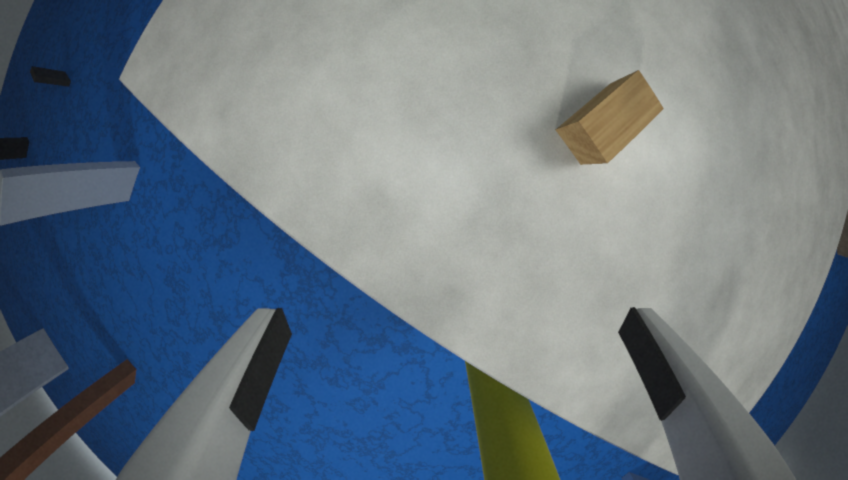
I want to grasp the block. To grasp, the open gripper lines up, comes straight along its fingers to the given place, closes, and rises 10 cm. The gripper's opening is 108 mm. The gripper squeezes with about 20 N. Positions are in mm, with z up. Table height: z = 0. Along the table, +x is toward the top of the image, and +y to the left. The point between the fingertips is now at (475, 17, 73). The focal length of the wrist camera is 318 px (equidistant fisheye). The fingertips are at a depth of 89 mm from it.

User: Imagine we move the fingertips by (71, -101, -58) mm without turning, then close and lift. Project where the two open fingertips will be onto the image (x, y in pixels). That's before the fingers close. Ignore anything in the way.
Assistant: (554, 120) and (708, 148)

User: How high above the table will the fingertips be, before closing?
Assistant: 16 mm

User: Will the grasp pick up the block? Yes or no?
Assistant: Yes
